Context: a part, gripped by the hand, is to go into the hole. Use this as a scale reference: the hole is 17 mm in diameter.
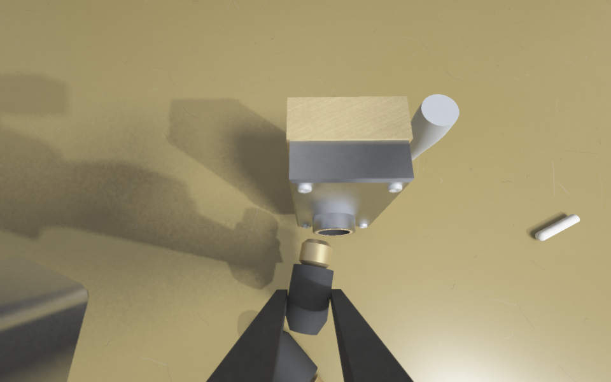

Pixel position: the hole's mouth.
[333, 232]
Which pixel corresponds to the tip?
[317, 241]
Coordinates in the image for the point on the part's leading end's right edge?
[328, 243]
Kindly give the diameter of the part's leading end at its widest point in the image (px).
21 px
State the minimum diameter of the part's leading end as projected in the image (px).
4 px
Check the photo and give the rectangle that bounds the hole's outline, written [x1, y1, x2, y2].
[318, 229, 350, 235]
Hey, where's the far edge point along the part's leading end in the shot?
[318, 243]
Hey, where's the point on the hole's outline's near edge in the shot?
[334, 229]
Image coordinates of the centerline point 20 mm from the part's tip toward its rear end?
[311, 279]
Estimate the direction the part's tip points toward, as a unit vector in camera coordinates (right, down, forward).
[0.17, -0.93, 0.32]
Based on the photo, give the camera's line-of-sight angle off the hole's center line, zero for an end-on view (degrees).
79°
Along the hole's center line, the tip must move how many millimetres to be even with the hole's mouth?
3.9 mm
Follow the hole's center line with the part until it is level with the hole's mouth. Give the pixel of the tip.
[317, 234]
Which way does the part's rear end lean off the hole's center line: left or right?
left
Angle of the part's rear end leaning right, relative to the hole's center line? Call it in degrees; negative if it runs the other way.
-10
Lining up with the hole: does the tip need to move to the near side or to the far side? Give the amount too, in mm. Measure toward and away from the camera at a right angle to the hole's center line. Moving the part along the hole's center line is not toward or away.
Can't tell exactly from this view: somewhere between 10.0 mm to the near side and 2.0 mm to the far side. A closer look or another angle would help.
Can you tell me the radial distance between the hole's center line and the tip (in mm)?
9.4 mm
